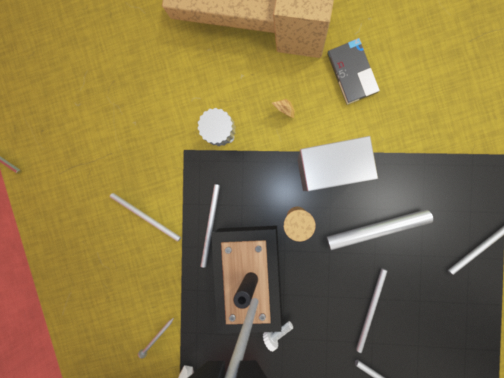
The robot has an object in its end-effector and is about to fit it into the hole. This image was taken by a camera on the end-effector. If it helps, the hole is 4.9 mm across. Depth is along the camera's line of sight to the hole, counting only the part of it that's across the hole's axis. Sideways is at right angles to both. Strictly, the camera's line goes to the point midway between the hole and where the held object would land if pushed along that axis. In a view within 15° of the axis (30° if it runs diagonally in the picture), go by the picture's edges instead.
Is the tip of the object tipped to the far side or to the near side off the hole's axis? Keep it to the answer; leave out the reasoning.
Near side
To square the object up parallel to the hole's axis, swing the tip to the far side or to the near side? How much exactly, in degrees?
Far side, 3°
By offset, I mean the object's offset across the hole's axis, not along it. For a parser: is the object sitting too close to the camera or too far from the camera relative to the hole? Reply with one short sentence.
It is too close to the camera.
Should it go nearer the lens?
No
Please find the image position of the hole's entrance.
(241, 300)
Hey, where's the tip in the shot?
(254, 301)
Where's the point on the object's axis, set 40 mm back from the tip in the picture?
(237, 357)
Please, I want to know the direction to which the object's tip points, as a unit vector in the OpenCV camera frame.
[0.06, -0.07, 1.00]
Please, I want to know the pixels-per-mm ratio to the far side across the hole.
1.7
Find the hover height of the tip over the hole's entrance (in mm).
1.5 mm
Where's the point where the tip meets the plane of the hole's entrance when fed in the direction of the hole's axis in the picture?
(255, 300)
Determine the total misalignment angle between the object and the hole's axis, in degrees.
3°
